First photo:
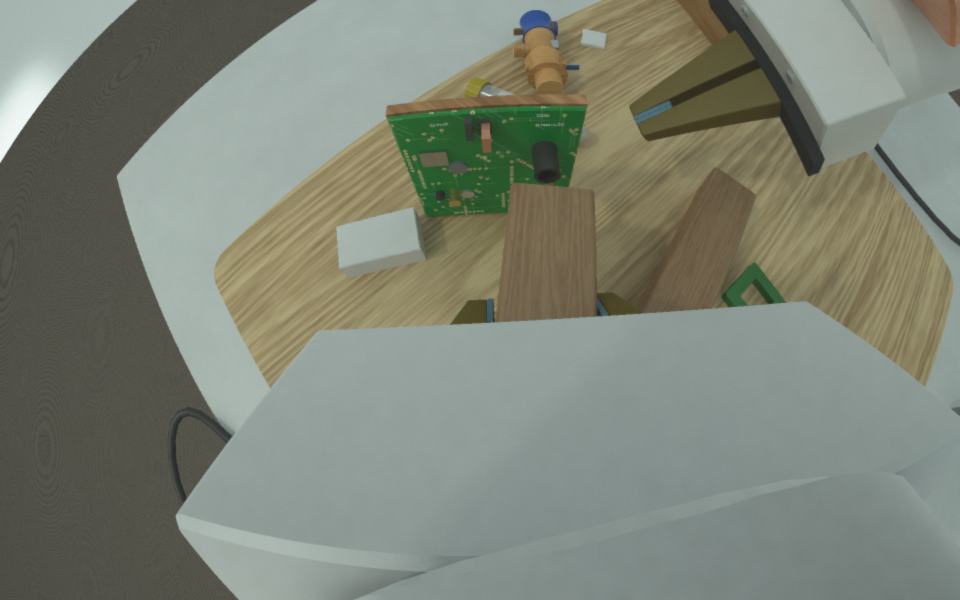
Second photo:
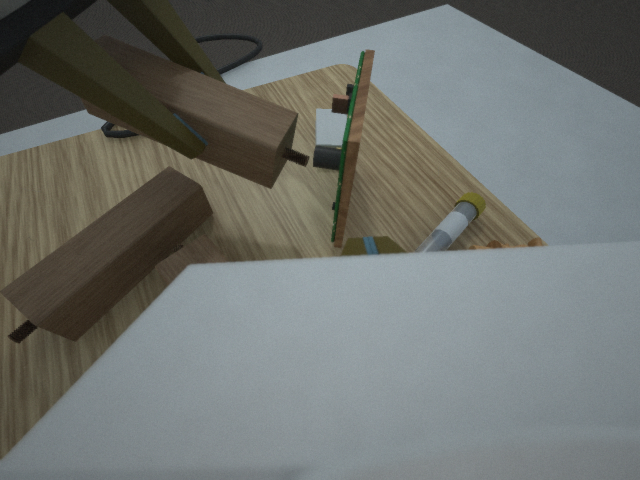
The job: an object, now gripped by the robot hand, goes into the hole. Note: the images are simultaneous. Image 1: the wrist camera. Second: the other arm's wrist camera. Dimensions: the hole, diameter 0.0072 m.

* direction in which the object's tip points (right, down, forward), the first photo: [0.13, -0.89, 0.45]
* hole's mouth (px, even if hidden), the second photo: [314, 156]
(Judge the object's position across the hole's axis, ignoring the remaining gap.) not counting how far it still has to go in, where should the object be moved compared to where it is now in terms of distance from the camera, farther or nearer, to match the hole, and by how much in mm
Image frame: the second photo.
nearer, 1.4 mm
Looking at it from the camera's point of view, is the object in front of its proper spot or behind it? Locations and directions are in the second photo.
behind
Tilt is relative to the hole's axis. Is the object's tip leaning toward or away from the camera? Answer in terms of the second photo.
It's leaning away from the camera.
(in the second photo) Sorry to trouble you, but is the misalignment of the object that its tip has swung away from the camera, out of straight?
Yes
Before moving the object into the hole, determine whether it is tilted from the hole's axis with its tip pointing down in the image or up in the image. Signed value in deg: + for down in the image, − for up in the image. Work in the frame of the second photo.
13.4
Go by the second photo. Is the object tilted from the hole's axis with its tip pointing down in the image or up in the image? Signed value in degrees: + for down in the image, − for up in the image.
13.4
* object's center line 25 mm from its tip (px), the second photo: [259, 142]
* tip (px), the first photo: [550, 188]
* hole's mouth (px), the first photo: [547, 176]
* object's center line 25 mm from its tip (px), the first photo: [548, 241]
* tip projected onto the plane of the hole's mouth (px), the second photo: [314, 162]
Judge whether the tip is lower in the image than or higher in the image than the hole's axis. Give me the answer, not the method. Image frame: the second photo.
lower
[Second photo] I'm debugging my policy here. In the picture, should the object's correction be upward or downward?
Upward
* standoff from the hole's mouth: 3.3 mm
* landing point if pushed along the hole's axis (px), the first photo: [549, 180]
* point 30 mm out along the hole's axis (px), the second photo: [254, 147]
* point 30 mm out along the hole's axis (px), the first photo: [555, 249]
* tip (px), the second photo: [307, 161]
